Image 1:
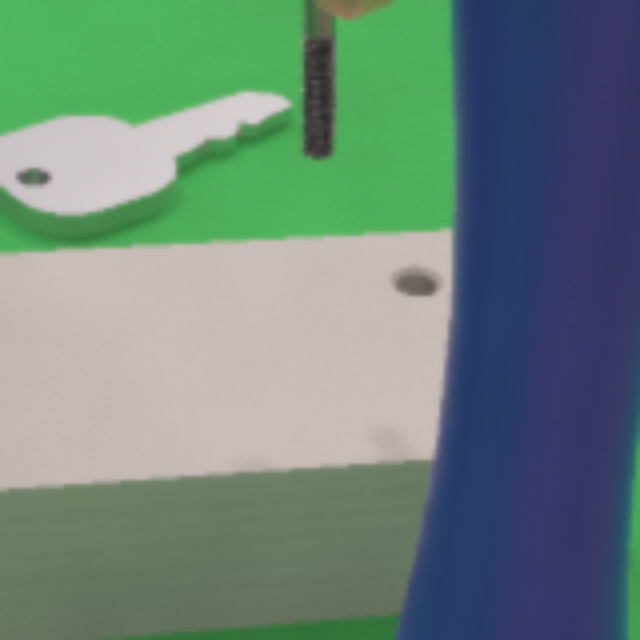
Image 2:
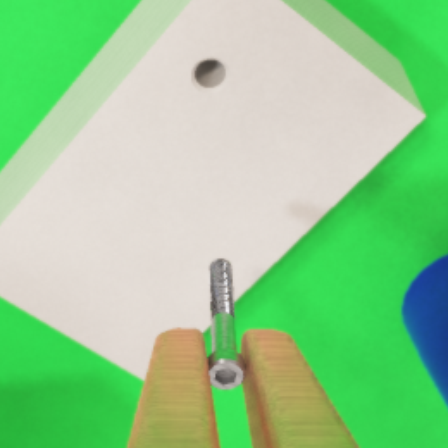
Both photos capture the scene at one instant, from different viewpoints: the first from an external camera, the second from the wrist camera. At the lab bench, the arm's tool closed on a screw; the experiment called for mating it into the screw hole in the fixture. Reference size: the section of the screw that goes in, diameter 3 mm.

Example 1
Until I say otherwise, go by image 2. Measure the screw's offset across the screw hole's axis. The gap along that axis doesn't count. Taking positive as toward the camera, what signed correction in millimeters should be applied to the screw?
+16 mm

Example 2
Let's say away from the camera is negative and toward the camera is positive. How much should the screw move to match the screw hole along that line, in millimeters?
+16 mm

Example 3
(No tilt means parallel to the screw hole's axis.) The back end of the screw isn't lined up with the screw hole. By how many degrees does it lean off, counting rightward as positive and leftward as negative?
-4°

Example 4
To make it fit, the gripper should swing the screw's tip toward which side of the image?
Left

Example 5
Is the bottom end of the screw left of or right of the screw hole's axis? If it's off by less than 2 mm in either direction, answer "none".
left

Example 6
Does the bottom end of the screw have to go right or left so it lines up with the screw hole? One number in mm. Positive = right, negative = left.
3
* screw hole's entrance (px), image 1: [417, 281]
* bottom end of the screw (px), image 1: [318, 153]
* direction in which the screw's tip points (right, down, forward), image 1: [-0.01, 0.89, 0.46]
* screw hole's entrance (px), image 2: [210, 75]
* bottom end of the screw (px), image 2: [220, 267]
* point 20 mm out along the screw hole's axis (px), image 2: [225, 150]
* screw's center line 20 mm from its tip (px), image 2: [225, 366]
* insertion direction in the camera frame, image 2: [-0.03, -0.62, 0.78]
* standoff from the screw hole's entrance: 21 mm
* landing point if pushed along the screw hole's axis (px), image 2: [206, 182]
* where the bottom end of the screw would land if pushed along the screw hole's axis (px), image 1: [305, 350]
